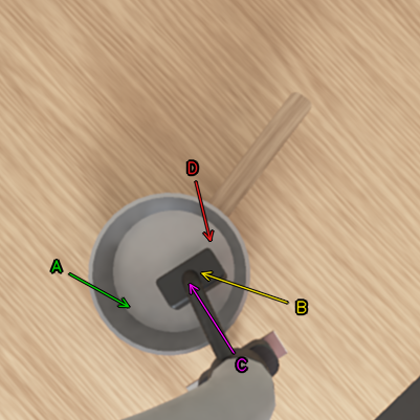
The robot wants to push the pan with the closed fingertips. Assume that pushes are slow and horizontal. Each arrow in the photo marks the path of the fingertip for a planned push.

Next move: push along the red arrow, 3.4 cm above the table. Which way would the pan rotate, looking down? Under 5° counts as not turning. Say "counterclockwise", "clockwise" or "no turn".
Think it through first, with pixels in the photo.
The push goes from (195, 181) to (210, 240).
In the photo, it goes mostly down.
The center of mass is at (177, 265).
The push's line passes right of the center of mass.
Pushing down, right of the center of mass, turns it clockwise.
Answer: clockwise
